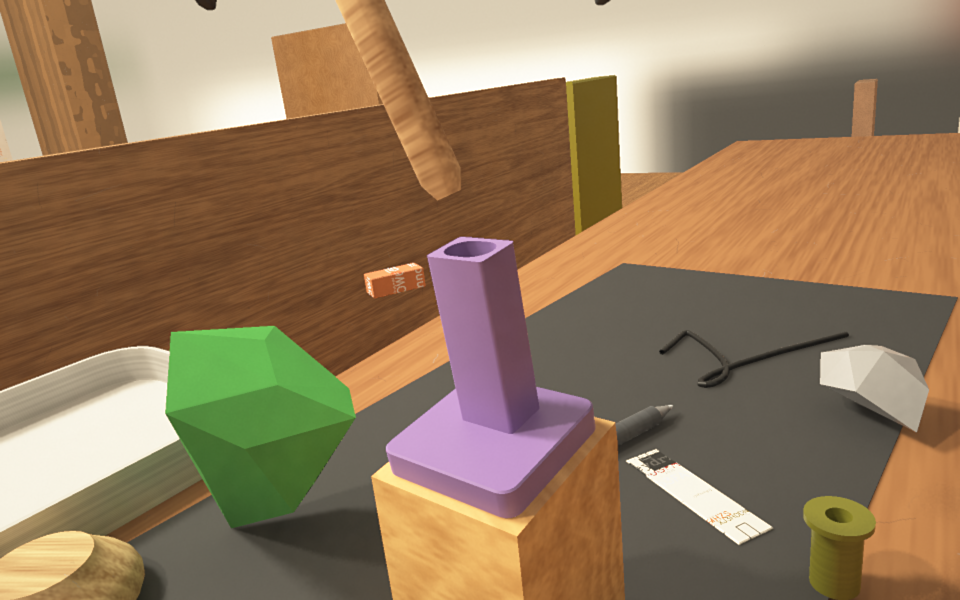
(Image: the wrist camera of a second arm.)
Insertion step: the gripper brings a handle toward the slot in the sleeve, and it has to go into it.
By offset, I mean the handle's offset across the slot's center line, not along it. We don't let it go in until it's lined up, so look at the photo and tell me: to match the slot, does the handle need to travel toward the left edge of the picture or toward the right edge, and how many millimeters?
Toward the right edge, 2.2 mm
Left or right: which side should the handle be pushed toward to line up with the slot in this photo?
right
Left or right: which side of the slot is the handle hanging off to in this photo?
left
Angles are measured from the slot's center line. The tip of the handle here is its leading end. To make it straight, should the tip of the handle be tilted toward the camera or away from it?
The tip should be tilted 14° away from the camera.
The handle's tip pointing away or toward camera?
toward
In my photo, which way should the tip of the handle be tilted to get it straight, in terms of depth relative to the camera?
Away from the camera
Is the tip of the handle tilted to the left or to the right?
The tip is tilted to the right.
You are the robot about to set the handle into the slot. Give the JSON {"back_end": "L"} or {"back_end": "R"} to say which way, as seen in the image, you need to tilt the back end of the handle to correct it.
{"back_end": "R"}
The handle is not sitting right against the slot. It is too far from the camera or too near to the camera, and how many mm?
Too near to the camera, by 8.3 mm.
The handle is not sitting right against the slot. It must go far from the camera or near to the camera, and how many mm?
Far from the camera, by 8.3 mm.
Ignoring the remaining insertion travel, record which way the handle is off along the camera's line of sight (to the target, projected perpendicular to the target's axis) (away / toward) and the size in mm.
Toward, 8.3 mm
